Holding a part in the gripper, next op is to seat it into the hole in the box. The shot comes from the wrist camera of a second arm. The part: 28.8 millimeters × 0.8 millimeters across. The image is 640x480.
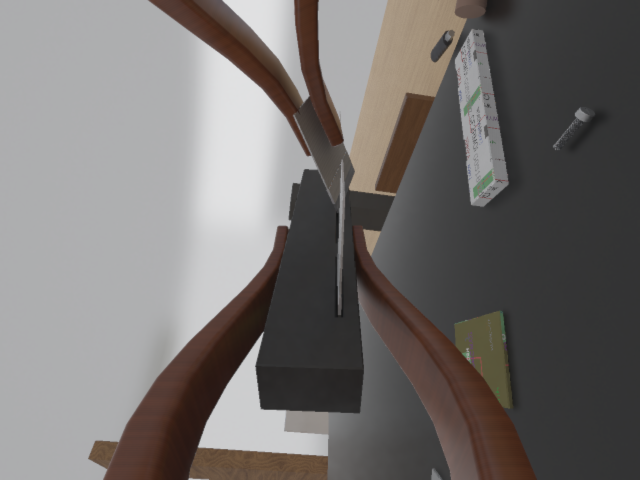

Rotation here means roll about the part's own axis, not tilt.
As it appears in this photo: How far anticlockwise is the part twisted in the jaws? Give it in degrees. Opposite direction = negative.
-16
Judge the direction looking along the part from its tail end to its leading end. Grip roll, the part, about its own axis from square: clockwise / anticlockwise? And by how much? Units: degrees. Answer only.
Clockwise, 16 deg
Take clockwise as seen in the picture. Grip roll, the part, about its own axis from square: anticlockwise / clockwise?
Clockwise
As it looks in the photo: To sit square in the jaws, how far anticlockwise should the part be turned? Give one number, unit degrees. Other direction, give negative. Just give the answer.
+16
